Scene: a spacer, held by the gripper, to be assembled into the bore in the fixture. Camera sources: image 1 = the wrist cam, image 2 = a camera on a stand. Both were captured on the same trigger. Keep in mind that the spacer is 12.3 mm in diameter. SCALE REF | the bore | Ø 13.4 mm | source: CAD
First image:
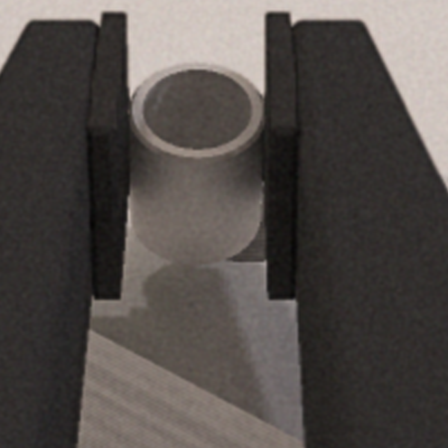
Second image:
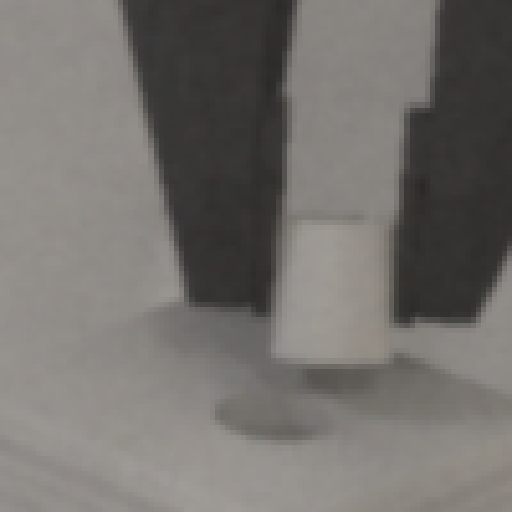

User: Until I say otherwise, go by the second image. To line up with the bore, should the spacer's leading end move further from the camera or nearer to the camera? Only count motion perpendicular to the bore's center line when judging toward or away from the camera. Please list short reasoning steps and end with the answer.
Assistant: The second image: leading end at (331, 356), bore at (279, 415)
The first image: leading end at (195, 213), bore at (247, 221)
Let g be the gap along the axis, d the offset away from the second image's camera, and s the offset to the right in the second image
s ≈ 5.1 mm
In the second image it looks 6.4 mm out along the axis: 0.92 g + 0.4 d = 6.4
In the first image it looks 0.8 mm out along the axis: 0.82 g - 0.57 d - 0.02 s = 0.8
Solving: g = 4.7 mm, d = 5.2 mm
Answer: nearer
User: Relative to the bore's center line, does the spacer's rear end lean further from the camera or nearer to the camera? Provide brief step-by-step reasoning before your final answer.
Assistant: If it were straight, the spacer would be seen about 67° from end-on
It's seen about 83° from end-on
Its rear end leans 83 - 67 = 16° further from the camera, so its leading end points nearer to the camera
Answer: further
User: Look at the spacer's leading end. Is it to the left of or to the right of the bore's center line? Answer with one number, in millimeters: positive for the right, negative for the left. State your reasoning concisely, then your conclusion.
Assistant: Leading end at (331, 356), bore at (279, 415)
Gap along the axis ≈ 4.7 mm
Pushed straight in, it lands at (329, 398)
Its miss has a component of 49.2 px to the right
Scale that way ≈ 9.65 px/mm
Offset = 49.2 / 9.65 = 5.1 mm
Answer: 5.1
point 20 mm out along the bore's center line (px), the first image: (248, 42)
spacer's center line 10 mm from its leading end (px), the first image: (196, 141)
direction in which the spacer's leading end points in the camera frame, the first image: [-0.02, 0.73, 0.68]
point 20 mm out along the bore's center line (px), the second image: (288, 234)
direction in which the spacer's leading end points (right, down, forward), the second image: [-0.05, 0.98, 0.19]
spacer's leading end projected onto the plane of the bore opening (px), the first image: (195, 254)
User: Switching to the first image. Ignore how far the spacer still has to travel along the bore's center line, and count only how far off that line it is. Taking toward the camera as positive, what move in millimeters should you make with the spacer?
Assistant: -5.4 mm
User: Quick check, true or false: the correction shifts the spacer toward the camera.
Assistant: False
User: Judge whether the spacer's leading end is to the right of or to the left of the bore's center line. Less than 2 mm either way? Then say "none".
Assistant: left
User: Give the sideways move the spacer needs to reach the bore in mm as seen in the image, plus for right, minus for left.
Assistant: +5.0 mm
